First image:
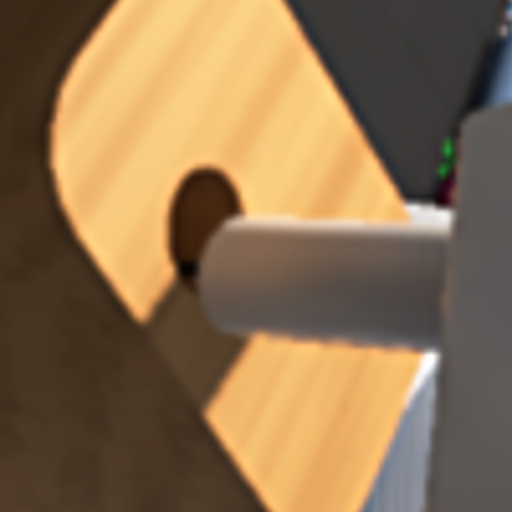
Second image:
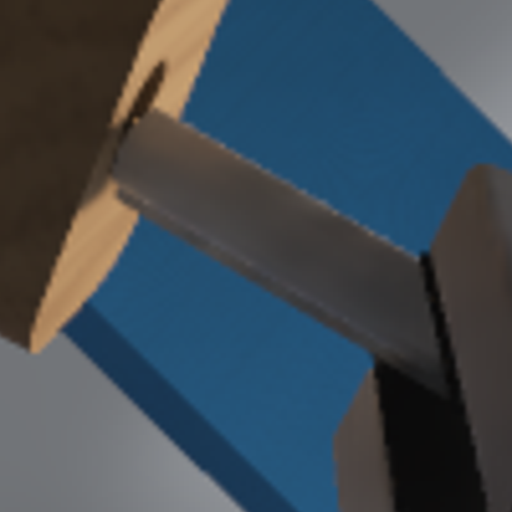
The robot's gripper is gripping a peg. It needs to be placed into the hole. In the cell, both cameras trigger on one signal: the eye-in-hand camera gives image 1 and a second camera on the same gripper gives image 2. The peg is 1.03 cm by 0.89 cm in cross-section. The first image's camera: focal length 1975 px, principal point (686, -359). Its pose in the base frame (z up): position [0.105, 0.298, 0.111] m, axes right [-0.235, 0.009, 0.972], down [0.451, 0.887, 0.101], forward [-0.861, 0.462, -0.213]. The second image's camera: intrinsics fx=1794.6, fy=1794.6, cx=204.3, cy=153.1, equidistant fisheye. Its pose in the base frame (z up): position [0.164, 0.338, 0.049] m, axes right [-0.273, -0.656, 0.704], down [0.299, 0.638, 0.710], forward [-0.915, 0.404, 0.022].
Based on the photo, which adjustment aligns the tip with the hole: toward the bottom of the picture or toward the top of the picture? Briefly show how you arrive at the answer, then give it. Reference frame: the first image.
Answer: Tip at (236, 274), hole at (207, 230)
Gap along the axis ≈ 0.9 mm
Pushed straight in, it lands at (227, 275)
Its miss has a component of 47.4 px toward the bottom of the picture
Scale that way ≈ 13.07 px/mm
Offset = 47.4 / 13.07 = 3.6 mm
Answer: up
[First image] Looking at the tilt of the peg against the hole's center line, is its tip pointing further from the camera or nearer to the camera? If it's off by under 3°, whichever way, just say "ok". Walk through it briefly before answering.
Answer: If it were straight, the peg would be seen about 52° from end-on
It's seen about 43° from end-on
Its back end leans 52 - 43 = 9° nearer to the camera, so its tip points further from the camera
Answer: further
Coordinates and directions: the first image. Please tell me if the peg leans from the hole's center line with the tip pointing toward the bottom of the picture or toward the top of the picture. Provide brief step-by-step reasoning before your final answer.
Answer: Tip at (236, 274)
20 mm back along its center line: (425, 285)
If it were straight, that would be at (451, 252)
The difference has a component of 29.9 px toward the bottom of the picture
At about 13.93 px/mm, that's 29.9 / 13.93 = 2.1 mm
Its back end leans asin(2.1 / 20) = 6° that way, so its tip points toward the top of the picture
Answer: up
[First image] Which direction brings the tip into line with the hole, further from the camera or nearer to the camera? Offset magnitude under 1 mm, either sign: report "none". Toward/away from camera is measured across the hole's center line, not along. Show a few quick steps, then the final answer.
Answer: The first image: tip at (236, 274), hole at (207, 230)
The second image: tip at (134, 145), hole at (143, 103)
Let g be the gap along the axis, d the offset away from the first image's camera, and s the offset downward in the first image
s ≈ 3.6 mm
In the first image it looks 2.1 mm out along the axis: 0.79 g + 0.62 d - 0.01 s = 2.1
In the second image it looks 1.1 mm out along the axis: 0.98 g + 0.18 d - 0.06 s = 1.1
Solving: g = 0.9 mm, d = 2.3 mm
Answer: nearer
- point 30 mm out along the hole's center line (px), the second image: (411, 238)
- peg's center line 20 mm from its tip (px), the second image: (300, 242)
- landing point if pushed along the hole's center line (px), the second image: (126, 140)
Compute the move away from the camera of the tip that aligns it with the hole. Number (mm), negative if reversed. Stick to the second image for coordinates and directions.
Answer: -1.1
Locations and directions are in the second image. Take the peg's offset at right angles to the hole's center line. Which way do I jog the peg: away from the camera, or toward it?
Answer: toward
